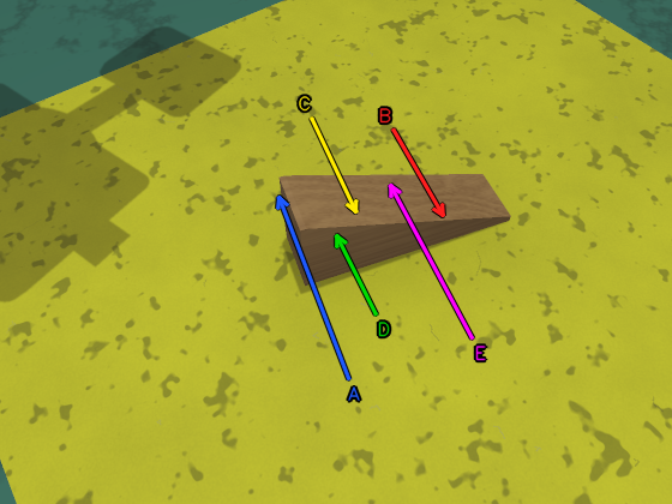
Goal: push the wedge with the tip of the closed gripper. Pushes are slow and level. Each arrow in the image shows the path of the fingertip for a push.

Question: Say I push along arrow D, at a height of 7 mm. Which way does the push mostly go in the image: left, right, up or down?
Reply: up

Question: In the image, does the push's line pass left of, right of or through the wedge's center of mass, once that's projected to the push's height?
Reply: Left of it

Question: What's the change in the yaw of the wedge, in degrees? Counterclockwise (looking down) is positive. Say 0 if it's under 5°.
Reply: -39
